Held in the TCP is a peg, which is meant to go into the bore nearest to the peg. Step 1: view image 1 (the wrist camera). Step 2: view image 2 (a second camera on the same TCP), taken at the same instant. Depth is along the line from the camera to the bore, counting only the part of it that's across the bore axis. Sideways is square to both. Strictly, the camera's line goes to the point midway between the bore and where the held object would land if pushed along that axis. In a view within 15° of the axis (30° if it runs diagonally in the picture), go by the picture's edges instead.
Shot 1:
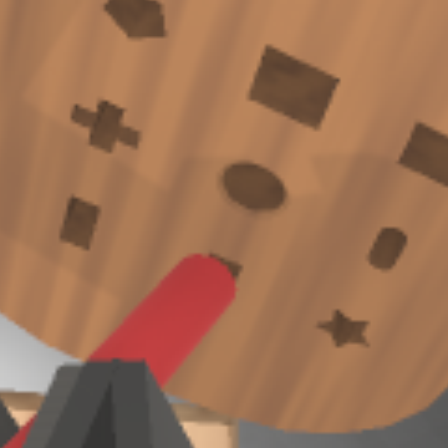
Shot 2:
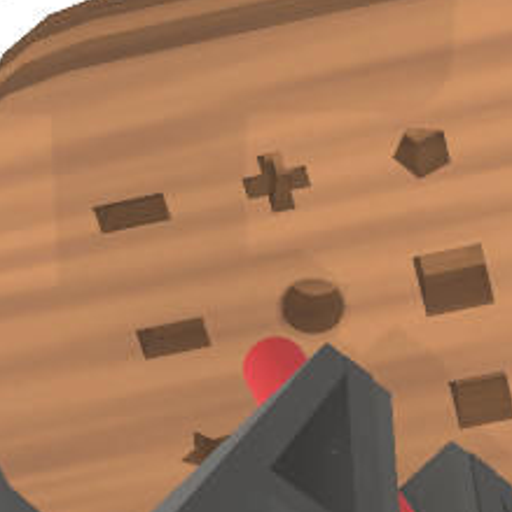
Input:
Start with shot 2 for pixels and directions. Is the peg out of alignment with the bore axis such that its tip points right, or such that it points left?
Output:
Left
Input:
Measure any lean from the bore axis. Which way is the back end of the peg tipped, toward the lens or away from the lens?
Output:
Toward the lens
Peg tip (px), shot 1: x=205, y=283
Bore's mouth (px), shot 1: x=252, y=190
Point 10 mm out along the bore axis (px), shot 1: x=225, y=265
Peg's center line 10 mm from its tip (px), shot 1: x=161, y=332
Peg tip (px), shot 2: x=274, y=367
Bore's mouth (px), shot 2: x=312, y=309
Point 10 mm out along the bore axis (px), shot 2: x=309, y=368
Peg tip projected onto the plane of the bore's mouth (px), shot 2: x=280, y=306
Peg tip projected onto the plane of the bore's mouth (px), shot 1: x=234, y=205
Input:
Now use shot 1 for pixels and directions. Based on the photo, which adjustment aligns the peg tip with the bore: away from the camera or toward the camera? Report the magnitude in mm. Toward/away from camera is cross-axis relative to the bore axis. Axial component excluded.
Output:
3 mm toward
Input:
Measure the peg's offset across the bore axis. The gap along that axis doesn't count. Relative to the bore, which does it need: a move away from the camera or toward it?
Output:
toward
